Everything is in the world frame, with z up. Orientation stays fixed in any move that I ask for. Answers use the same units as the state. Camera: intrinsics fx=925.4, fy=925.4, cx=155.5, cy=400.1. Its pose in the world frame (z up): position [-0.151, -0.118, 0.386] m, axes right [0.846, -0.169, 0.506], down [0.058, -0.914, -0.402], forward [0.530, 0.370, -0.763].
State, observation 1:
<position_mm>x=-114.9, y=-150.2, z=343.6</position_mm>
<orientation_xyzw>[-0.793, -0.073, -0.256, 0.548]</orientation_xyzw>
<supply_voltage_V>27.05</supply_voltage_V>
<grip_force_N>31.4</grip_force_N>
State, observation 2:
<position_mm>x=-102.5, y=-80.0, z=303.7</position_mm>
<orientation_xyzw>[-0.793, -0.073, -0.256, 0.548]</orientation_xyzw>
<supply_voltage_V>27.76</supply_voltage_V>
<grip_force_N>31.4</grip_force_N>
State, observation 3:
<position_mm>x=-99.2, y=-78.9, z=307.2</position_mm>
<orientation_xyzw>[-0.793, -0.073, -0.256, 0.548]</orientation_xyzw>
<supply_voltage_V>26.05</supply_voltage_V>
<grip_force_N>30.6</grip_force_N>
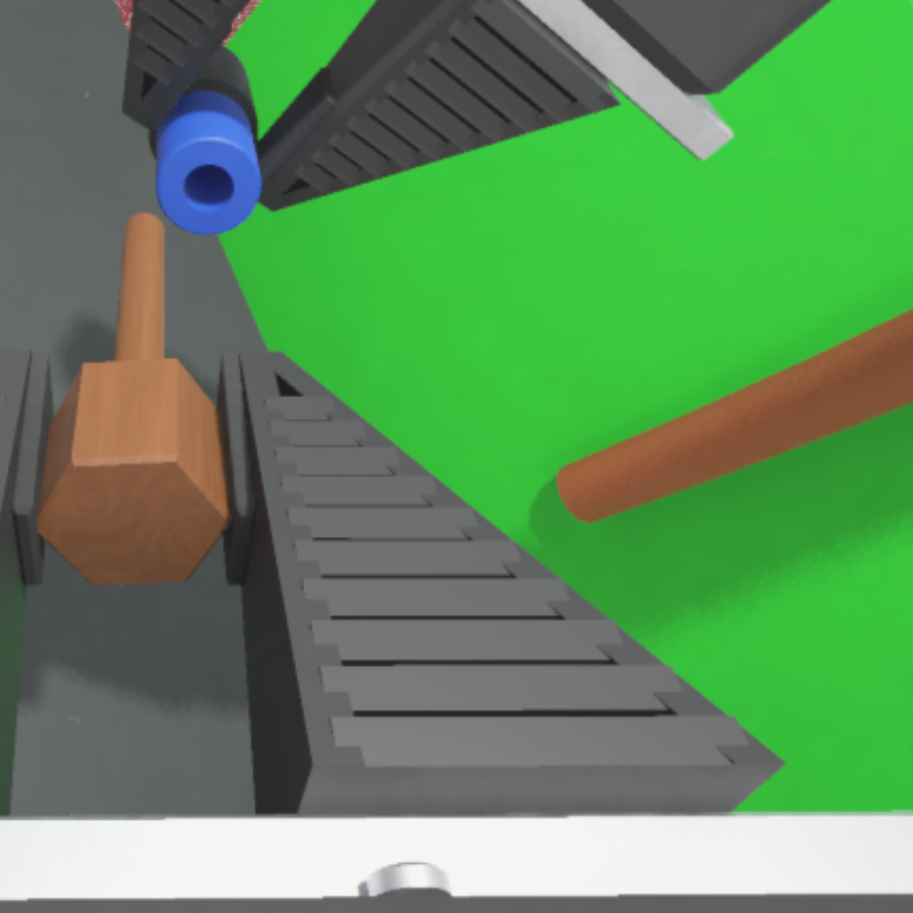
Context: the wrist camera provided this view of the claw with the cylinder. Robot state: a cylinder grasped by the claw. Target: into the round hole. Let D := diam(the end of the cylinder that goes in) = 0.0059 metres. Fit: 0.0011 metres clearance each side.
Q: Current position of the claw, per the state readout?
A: x=-99.2, y=-78.9, z=307.2
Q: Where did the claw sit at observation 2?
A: x=-102.5, y=-80.0, z=303.7
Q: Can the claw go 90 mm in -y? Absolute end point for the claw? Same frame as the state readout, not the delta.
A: x=-99.2, y=-168.9, z=307.2
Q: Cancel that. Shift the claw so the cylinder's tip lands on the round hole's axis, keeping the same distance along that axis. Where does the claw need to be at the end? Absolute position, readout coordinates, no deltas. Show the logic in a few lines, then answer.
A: Now at x=-99.2, y=-78.9, z=307.2
Move by x=7.9, y=-1.2, z=5.8
x: -99.2 + 7.9 = -91.3
y: -78.9 - 1.2 = -80.1
z: 307.2 + 5.8 = 313.0
Final answer: x=-91.3, y=-80.1, z=313.0
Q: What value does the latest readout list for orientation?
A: [-0.793, -0.073, -0.256, 0.548]
